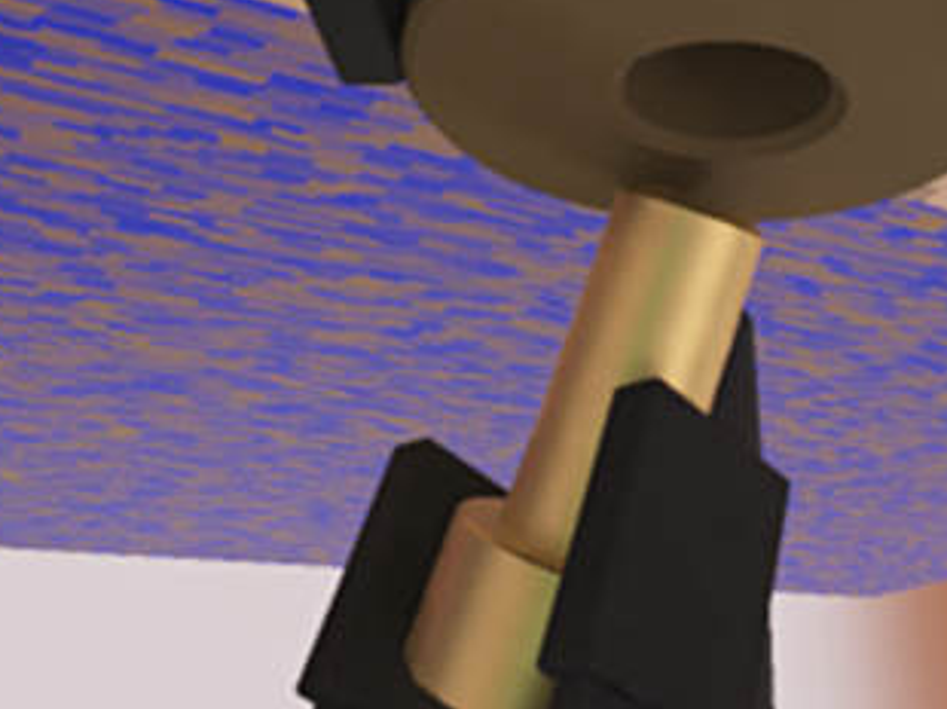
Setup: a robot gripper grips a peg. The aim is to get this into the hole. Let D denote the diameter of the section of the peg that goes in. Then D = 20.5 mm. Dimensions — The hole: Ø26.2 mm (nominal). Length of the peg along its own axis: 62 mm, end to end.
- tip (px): (695, 201)
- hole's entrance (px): (726, 105)
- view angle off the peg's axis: 87 degrees
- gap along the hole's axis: 4 mm
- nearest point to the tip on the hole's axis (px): (725, 133)
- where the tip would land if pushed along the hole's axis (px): (696, 174)
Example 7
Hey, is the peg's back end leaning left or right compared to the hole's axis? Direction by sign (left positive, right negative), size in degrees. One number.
18
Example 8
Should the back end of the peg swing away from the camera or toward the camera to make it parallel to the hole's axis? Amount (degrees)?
toward, 21 degrees
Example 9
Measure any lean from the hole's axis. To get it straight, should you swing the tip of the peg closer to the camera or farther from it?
farther
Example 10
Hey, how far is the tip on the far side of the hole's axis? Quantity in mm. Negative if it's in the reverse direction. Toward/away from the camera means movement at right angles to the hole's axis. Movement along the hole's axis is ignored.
19
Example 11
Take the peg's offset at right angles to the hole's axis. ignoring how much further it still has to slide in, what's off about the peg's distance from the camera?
it's too far
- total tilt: 27 degrees
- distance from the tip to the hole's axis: 20 mm
